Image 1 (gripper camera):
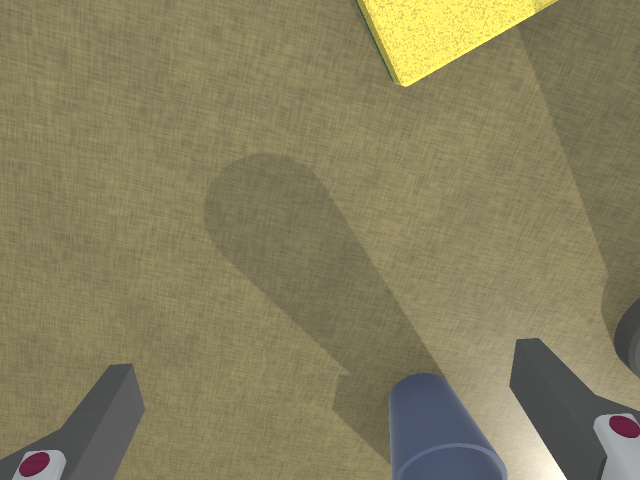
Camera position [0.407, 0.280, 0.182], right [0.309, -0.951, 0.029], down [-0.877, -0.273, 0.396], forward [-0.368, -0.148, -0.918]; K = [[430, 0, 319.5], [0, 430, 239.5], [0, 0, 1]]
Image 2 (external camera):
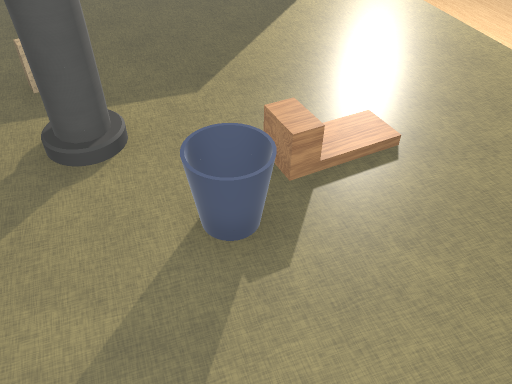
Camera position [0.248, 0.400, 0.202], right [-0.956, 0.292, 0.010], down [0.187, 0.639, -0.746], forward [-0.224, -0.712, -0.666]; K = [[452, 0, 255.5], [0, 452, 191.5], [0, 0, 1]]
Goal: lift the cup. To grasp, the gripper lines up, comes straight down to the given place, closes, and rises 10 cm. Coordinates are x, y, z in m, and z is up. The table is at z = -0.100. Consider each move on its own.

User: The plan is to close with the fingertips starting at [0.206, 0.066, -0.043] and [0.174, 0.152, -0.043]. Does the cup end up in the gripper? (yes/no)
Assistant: yes

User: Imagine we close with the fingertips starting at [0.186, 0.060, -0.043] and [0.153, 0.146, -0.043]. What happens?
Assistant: It's held firmly, and lifts cleanly.

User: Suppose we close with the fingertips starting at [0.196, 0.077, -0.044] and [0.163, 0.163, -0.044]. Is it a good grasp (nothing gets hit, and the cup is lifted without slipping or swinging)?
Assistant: No.

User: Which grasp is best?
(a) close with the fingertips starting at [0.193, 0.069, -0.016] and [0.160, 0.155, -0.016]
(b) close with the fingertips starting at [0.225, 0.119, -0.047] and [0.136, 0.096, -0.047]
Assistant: (b)

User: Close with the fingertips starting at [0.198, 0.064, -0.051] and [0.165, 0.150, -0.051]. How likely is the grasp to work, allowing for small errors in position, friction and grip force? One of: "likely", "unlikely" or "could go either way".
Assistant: likely

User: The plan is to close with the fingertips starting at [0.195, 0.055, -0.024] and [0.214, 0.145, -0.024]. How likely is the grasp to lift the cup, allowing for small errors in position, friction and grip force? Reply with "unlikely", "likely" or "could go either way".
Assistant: could go either way

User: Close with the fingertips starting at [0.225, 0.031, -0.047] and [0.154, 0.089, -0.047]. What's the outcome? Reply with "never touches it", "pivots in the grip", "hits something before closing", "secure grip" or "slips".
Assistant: hits something before closing

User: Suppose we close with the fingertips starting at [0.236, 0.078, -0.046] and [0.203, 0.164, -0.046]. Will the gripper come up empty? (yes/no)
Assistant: yes

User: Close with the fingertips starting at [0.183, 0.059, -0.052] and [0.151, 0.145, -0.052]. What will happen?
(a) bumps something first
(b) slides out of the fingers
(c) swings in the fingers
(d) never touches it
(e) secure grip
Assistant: e

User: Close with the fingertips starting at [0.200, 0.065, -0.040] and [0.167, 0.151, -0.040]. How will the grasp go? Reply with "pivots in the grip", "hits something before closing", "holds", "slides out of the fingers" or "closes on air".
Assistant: holds
